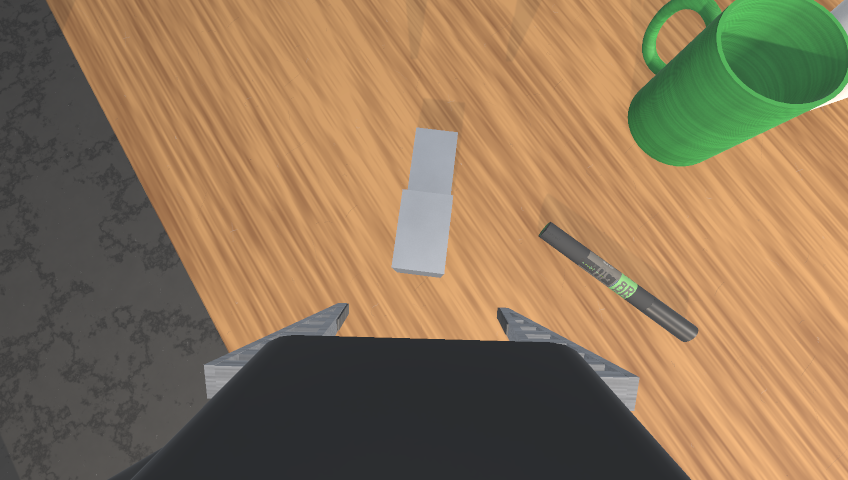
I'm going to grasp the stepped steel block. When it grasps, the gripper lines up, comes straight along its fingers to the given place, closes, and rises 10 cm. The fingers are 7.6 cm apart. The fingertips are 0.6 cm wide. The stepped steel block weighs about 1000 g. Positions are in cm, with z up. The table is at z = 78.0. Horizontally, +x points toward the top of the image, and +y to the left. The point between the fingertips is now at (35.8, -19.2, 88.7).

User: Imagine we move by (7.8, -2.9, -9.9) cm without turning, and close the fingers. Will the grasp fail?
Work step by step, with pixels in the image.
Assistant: Open fingertips: (412, 210) and (500, 213)
Their height above the table: 0.8 cm
Way in: a finger hits the stepped steel block at (408, 219).
Answer: Yes.
